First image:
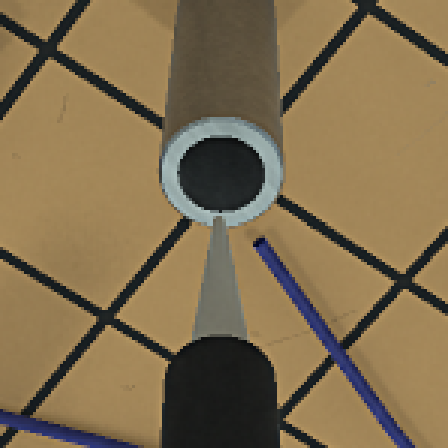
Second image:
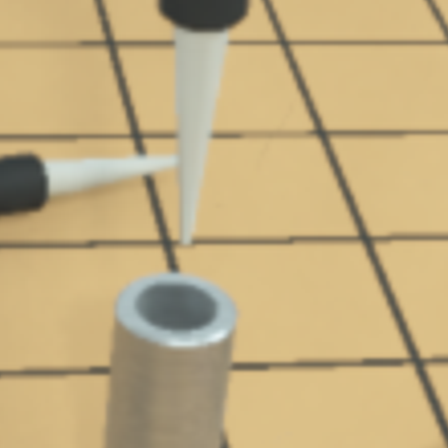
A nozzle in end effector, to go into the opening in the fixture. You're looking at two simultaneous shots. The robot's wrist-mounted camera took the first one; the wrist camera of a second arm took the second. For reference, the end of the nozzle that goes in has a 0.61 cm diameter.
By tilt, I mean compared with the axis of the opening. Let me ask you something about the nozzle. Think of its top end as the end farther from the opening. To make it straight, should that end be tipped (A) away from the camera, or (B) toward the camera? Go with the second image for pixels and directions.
B
